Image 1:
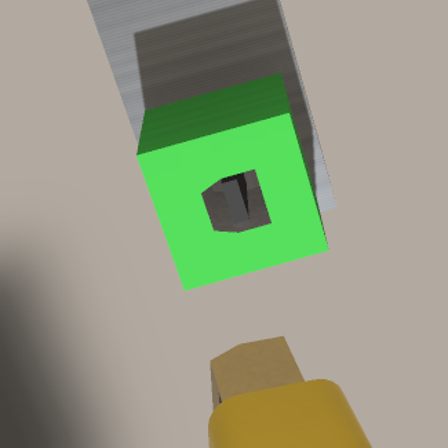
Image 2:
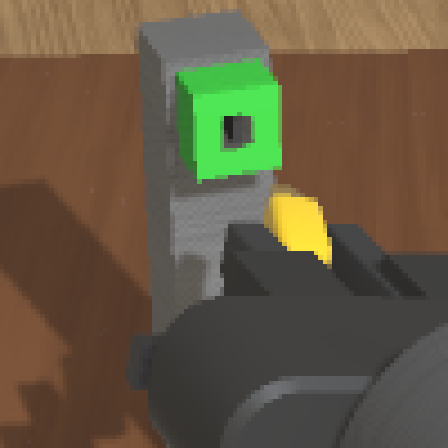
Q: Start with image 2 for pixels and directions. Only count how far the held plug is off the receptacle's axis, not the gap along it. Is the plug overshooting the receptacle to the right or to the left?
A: left

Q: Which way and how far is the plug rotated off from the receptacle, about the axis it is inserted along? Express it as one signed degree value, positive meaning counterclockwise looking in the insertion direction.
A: -13°

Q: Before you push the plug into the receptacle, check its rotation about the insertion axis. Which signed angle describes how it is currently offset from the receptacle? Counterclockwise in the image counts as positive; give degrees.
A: -13°

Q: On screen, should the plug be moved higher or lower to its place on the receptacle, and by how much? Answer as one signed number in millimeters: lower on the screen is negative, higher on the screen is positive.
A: +1.0 mm

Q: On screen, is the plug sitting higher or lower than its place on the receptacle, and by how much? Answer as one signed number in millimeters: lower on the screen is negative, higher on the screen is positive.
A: -1.0 mm

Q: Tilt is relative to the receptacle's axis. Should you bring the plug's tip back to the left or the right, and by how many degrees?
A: The left, 11°
